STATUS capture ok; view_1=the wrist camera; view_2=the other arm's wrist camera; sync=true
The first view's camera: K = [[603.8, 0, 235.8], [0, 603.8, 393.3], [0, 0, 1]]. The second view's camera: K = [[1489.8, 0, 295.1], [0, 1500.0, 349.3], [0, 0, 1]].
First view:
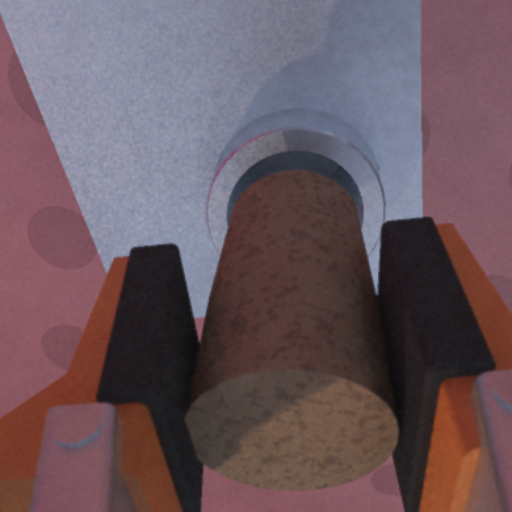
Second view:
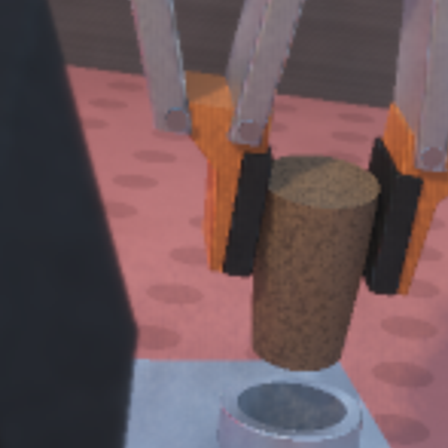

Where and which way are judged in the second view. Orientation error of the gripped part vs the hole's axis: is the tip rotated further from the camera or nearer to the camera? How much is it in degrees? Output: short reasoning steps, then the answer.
If it were straight, the gripped part would be seen about 67° from end-on
It's seen about 59° from end-on
Its tail end leans 67 - 59 = 8° nearer to the camera, so its tip points further from the camera
Answer: 8° further
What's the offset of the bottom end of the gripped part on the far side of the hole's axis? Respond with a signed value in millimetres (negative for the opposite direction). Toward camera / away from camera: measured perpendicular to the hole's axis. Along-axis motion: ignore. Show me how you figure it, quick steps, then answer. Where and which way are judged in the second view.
The second view: tip at [296, 346], hole at [292, 405]
The first view: tip at [293, 227], hole at [294, 219]
Let g be the gap along the axis, d the offset away from the second view's camera, and s the offset to the right in the second view
s ≈ -0.5 mm
In the second view it looks 13.6 mm out along the axis: 0.91 g + 0.42 d = 13.6
In the first view it looks 1.4 mm out along the axis: 0.45 g - 0.89 d + 0.08 s = 1.4
Solving: g = 12.7 mm, d = 4.8 mm
Answer: 4.8
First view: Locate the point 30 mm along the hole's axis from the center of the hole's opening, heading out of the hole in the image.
[291, 312]
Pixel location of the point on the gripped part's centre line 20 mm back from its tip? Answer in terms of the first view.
[291, 312]
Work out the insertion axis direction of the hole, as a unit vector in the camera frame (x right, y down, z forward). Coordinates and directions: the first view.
[0.08, -0.68, 0.73]
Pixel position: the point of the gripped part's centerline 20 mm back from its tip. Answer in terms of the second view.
[307, 270]
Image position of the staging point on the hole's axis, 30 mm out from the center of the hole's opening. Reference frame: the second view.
[306, 284]
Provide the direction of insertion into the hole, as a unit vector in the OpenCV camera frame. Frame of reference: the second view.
[-0.11, 0.92, 0.39]
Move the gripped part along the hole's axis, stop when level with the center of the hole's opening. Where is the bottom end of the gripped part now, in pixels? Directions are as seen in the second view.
[290, 396]
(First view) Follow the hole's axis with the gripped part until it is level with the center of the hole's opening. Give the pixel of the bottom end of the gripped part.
[294, 194]
